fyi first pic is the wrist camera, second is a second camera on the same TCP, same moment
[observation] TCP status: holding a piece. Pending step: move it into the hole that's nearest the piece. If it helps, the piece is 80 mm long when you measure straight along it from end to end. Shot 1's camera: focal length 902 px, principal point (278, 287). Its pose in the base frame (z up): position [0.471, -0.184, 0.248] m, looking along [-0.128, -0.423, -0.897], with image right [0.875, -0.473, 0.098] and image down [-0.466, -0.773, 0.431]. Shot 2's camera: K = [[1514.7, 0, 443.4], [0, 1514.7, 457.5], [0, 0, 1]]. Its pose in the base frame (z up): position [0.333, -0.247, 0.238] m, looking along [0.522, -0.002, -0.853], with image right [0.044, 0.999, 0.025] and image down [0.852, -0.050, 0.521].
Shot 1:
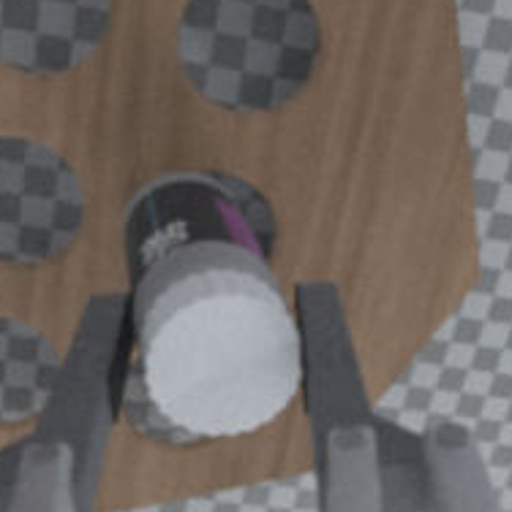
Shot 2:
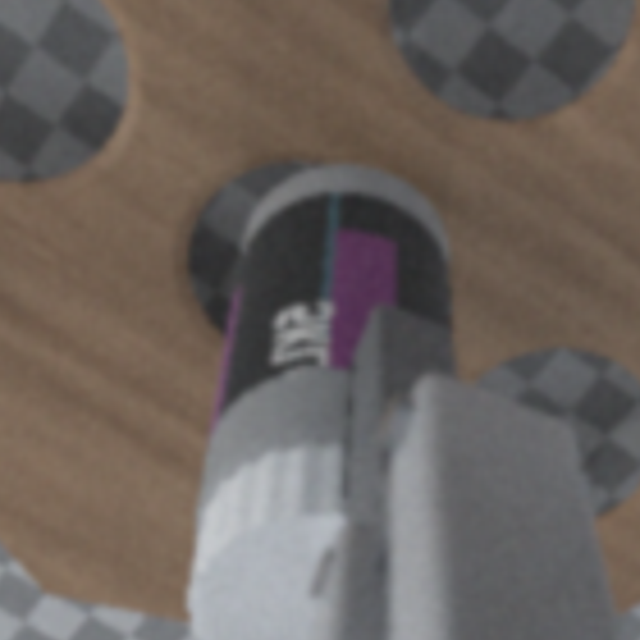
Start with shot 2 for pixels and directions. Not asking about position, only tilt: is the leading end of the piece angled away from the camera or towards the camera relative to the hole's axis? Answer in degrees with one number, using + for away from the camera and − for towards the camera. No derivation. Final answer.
-6
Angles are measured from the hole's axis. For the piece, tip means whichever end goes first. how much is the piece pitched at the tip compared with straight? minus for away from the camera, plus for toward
+6°
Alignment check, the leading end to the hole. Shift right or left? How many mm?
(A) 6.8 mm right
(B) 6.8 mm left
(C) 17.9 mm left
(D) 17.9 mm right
B
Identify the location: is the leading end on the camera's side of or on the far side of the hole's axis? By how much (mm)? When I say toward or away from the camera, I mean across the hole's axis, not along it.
camera's side, 6.1 mm
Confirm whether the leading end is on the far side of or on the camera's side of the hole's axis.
camera's side
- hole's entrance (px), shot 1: (211, 235)
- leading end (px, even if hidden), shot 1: (181, 226)
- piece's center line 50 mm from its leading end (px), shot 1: (205, 302)
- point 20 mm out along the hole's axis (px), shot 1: (214, 265)
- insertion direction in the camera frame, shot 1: [-0.10, -0.43, 0.90]
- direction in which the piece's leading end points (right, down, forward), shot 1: [-0.20, -0.39, 0.90]
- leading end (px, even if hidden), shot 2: (347, 251)
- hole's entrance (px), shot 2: (300, 271)
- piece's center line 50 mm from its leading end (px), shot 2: (334, 452)
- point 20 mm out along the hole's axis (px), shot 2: (292, 328)
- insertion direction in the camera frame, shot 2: [-0.02, -0.52, 0.85]
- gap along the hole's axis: 4.4 mm
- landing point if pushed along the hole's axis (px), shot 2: (348, 240)
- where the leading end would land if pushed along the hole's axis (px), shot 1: (181, 220)
